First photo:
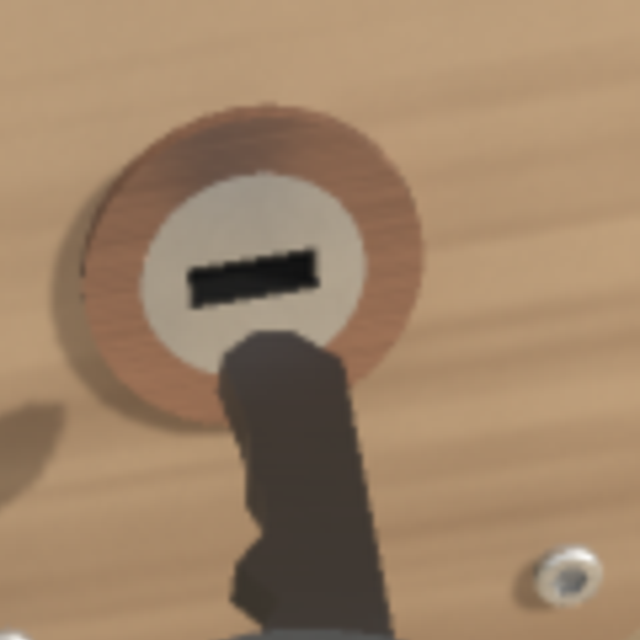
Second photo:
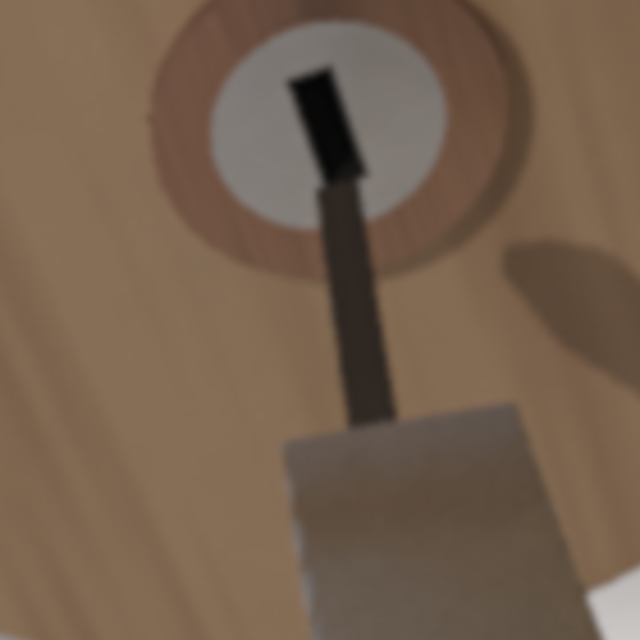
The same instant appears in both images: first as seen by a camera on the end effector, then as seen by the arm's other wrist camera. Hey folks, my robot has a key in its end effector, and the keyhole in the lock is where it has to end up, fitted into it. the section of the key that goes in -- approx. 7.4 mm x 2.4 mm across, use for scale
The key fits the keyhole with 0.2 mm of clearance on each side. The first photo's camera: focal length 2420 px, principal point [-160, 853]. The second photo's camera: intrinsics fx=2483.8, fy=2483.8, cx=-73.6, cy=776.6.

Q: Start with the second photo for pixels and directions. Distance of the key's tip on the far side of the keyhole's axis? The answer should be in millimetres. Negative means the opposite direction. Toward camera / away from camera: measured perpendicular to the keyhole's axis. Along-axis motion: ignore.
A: -0.1
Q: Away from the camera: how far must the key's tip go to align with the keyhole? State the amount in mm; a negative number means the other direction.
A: +0.1
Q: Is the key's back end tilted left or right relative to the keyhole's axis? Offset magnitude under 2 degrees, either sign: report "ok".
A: ok
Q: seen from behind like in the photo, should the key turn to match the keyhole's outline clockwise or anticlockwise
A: anticlockwise
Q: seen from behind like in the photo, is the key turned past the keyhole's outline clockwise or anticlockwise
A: clockwise
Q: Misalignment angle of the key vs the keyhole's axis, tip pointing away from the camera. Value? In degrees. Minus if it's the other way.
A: -3
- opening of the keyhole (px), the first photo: [252, 278]
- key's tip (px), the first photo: [271, 348]
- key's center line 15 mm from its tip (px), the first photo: [291, 492]
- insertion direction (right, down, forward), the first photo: [0.01, -0.65, 0.76]
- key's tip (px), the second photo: [338, 208]
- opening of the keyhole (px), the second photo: [327, 128]
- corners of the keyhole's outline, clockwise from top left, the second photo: [284, 79], [331, 63], [369, 176], [324, 191]
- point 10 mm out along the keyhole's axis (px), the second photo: [339, 223]
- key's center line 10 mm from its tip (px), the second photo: [355, 319]
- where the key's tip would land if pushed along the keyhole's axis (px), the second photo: [328, 127]
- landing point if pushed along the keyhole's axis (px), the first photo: [253, 278]
